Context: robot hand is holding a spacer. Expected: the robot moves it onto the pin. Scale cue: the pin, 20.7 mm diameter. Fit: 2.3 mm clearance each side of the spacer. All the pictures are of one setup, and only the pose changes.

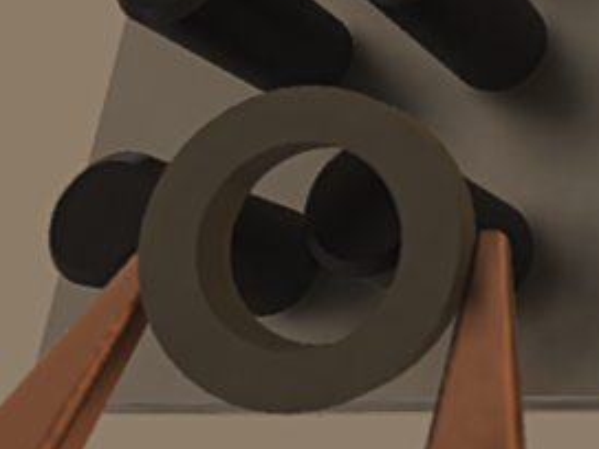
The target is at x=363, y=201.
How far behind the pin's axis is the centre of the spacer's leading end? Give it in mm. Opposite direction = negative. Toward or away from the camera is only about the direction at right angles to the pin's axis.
-2.6
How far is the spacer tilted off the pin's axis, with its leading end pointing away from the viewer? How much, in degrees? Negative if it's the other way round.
12.5
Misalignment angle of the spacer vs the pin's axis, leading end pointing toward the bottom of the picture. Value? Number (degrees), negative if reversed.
-7.3
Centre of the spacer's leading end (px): x=326, y=244
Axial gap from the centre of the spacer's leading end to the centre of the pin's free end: 7.4 mm

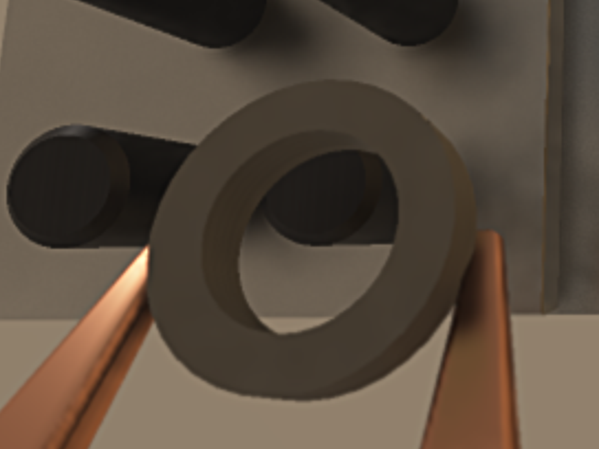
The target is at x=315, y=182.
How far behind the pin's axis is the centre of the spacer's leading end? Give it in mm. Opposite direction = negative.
-16.0
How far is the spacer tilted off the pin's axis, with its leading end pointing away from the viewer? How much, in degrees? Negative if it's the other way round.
-7.4
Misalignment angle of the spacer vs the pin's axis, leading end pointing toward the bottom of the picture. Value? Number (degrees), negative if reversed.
12.5
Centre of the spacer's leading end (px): x=331, y=241
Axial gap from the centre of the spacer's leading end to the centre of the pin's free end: 28.8 mm

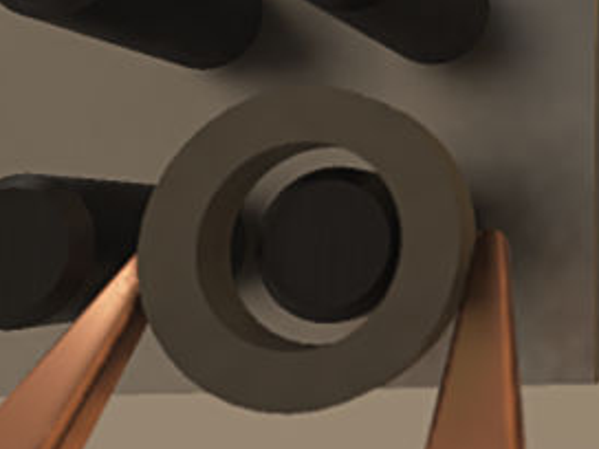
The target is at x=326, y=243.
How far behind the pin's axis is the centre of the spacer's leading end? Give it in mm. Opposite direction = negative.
0.0
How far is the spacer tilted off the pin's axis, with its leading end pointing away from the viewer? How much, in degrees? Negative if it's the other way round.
0.0
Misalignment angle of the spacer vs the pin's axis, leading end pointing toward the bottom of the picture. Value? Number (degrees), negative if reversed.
0.0
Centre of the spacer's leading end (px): x=326, y=244
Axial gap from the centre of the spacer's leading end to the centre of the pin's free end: 0.1 mm

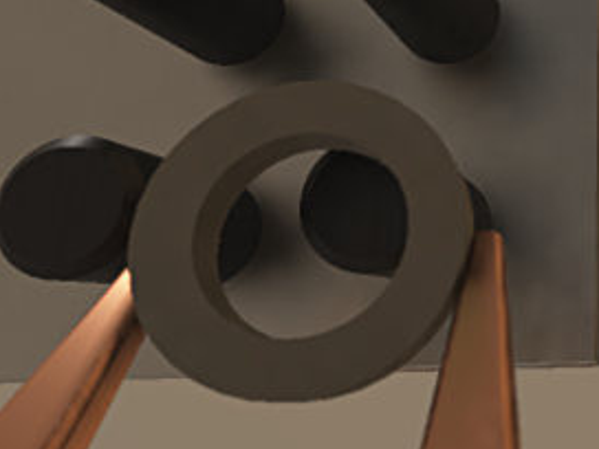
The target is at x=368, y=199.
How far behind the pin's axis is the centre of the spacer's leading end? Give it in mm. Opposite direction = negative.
0.8
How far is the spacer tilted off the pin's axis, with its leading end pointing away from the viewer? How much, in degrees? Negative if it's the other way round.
2.1
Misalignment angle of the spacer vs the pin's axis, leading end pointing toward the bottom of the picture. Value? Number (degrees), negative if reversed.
6.0
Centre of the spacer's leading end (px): x=320, y=242
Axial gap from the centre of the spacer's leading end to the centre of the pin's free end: 8.9 mm

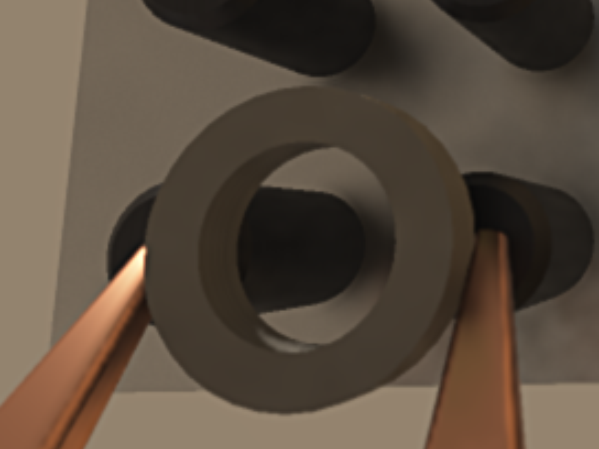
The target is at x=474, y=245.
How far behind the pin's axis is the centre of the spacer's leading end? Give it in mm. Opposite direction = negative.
17.5
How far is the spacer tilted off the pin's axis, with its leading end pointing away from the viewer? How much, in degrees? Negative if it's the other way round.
-3.6
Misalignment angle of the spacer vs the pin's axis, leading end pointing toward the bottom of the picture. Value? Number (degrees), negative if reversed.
0.0
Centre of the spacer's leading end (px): x=328, y=243
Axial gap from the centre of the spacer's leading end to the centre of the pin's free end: 6.0 mm

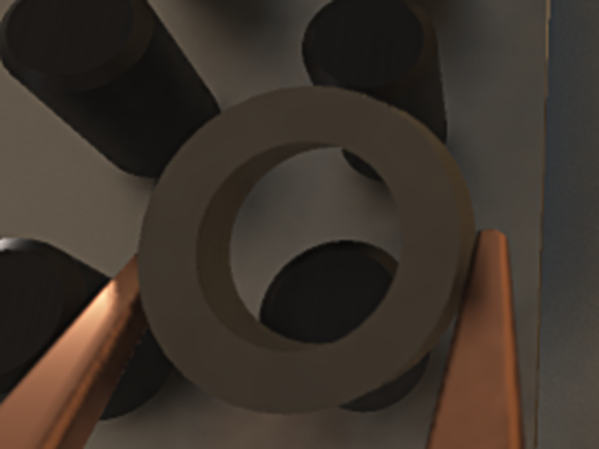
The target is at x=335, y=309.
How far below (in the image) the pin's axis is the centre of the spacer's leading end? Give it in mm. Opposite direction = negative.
-6.3
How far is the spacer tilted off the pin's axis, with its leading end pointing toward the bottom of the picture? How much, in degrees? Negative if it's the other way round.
-15.0
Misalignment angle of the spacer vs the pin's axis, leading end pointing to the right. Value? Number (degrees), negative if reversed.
12.2
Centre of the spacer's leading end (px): x=326, y=244
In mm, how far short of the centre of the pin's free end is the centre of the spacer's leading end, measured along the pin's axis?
Can't tell exactly from nearly end-on: about 0 to 15 mm. A side view would settle it.
